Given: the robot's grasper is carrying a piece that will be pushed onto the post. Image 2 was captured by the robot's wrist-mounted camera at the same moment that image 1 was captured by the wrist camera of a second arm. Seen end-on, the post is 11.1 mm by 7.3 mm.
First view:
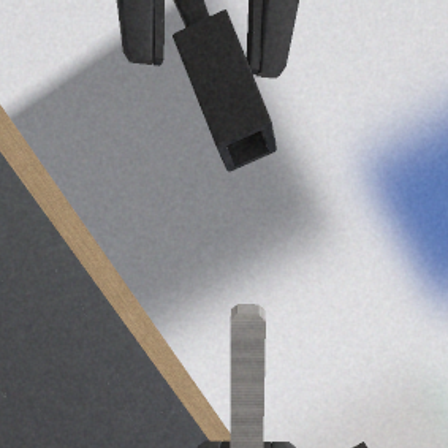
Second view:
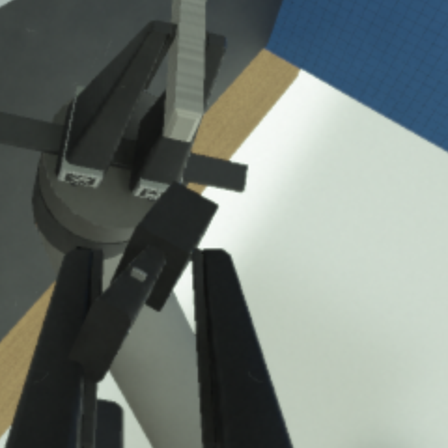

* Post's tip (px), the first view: (248, 309)
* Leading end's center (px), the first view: (248, 148)
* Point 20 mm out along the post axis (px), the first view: (249, 211)
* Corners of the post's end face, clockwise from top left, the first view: (237, 304), (258, 304), (258, 314), (237, 313)
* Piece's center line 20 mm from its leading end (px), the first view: (212, 59)
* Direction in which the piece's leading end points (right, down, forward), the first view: [0.36, 0.93, -0.06]
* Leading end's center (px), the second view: (183, 219)
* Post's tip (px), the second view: (182, 129)
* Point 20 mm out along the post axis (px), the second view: (179, 192)
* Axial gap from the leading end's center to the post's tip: 31.6 mm
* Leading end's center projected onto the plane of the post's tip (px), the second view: (187, 115)
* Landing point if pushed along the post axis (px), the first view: (247, 303)

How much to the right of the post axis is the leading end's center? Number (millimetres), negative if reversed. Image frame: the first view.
-0.2

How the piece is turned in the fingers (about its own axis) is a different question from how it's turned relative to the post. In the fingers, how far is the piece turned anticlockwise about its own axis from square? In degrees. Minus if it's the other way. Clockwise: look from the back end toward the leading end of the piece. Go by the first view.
-23

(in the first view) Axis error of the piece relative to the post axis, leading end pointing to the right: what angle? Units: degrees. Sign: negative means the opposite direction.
+22

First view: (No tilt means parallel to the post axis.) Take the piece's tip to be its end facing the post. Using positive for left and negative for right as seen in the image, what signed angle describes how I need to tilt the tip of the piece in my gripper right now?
22°

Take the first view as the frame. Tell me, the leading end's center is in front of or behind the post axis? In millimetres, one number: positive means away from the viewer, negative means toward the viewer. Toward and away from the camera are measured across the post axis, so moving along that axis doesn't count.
+5.2

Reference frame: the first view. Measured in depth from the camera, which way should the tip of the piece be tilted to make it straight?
Away from the camera

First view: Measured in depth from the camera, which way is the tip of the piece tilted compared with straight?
Toward the camera
